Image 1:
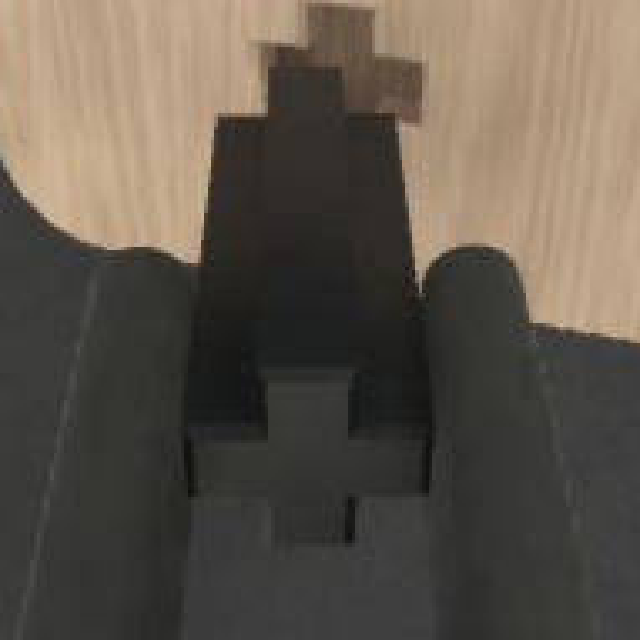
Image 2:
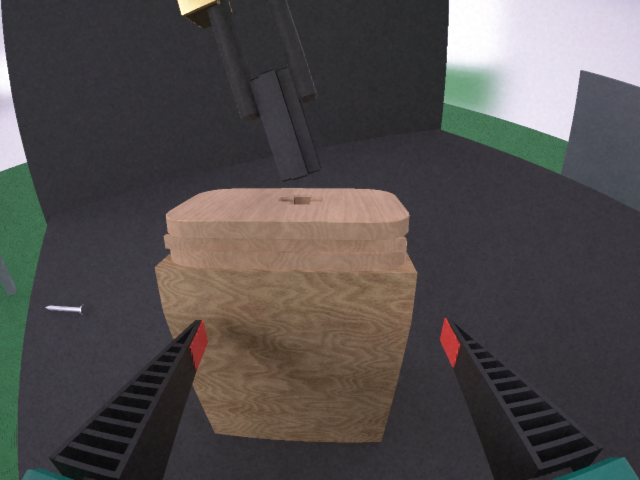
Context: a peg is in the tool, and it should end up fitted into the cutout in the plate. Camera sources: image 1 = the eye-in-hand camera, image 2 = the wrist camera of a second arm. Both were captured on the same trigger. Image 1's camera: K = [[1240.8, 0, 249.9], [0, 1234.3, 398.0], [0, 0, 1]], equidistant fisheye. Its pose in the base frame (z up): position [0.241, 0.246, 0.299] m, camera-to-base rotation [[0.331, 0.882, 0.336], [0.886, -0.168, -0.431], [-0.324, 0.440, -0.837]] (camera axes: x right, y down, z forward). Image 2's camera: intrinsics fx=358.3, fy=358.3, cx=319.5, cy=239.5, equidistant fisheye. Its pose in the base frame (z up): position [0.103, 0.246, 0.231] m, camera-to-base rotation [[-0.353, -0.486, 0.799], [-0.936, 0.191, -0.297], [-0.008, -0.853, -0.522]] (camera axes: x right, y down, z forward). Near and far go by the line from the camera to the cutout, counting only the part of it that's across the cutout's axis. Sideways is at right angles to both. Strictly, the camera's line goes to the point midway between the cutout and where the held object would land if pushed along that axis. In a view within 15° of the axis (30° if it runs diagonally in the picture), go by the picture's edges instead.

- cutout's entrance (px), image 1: (337, 86)
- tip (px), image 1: (306, 141)
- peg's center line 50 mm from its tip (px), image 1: (308, 434)
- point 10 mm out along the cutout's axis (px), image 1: (314, 122)
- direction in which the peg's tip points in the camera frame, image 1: [0.03, -0.66, 0.75]
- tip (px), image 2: (302, 175)
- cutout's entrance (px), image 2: (301, 199)
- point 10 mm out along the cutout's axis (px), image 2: (301, 179)
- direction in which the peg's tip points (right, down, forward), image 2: [0.29, 0.91, 0.29]
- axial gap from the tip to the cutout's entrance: 12 mm
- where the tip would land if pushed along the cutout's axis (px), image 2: (302, 198)
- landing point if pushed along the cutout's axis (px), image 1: (334, 97)

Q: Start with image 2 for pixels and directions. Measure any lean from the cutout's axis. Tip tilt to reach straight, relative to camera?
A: 2° away from the camera.

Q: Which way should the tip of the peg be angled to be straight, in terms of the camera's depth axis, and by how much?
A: Away from the camera, 2°

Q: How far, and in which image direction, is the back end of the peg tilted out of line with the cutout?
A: 17° to the left

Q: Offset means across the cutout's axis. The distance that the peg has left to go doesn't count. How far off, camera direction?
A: 2 mm too far from the camera.

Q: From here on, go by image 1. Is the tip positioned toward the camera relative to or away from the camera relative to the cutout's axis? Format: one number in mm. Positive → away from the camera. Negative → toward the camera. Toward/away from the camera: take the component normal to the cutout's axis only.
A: +2

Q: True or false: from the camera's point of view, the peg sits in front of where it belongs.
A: False
